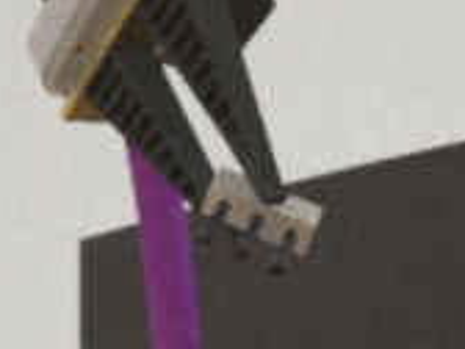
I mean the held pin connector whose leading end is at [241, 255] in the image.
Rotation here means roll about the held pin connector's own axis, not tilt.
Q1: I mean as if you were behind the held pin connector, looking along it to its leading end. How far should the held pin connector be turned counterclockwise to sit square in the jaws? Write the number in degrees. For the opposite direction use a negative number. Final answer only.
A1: 15.5

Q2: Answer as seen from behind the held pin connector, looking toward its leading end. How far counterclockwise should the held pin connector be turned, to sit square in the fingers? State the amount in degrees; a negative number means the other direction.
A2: 15.5

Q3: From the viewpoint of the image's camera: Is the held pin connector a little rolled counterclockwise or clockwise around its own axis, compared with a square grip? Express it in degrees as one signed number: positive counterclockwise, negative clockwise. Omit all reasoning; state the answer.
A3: 15.5

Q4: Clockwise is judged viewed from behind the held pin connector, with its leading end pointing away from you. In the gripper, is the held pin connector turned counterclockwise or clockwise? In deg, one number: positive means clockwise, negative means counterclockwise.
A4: 15.5
